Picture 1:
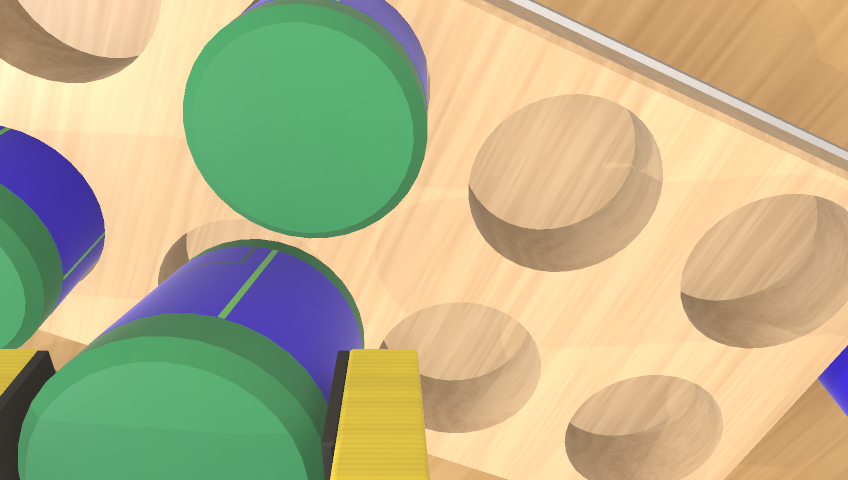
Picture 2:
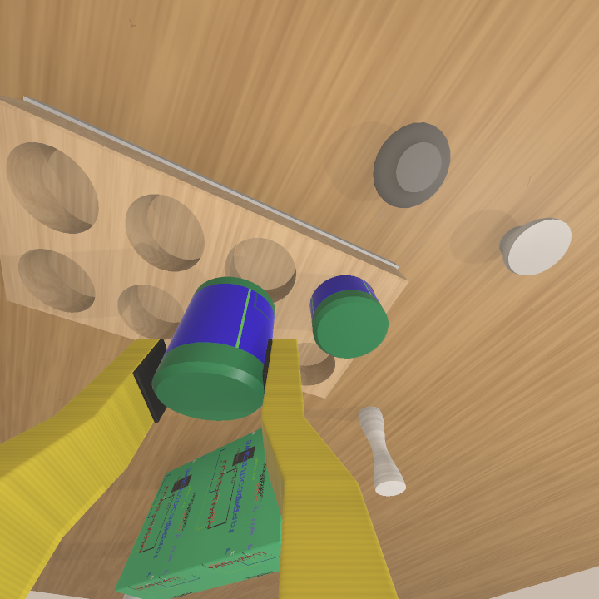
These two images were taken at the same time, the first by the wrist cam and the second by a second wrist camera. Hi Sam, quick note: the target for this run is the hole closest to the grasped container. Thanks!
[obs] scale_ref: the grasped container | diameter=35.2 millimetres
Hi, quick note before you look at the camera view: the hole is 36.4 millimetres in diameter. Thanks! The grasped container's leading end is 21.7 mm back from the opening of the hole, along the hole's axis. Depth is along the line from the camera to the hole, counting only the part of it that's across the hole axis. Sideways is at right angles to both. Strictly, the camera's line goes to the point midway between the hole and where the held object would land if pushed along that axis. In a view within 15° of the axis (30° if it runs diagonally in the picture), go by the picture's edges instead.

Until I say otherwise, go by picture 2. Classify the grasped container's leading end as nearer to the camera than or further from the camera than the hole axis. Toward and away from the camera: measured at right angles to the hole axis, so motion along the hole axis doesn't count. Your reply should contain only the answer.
further

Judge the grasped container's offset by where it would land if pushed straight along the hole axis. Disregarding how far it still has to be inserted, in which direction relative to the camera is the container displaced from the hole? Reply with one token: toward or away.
away

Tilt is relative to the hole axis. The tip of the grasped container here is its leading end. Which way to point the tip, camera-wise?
Away from the camera.

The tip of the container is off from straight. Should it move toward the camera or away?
away
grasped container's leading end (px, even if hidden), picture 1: (263, 334)
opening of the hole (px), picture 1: (247, 298)
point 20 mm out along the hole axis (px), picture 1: (221, 359)
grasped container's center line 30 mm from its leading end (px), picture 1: (206, 428)
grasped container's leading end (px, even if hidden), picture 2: (235, 306)
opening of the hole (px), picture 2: (260, 273)
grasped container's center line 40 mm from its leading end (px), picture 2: (212, 390)
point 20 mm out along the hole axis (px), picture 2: (254, 290)
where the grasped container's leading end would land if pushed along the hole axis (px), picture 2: (245, 285)
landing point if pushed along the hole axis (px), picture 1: (286, 269)
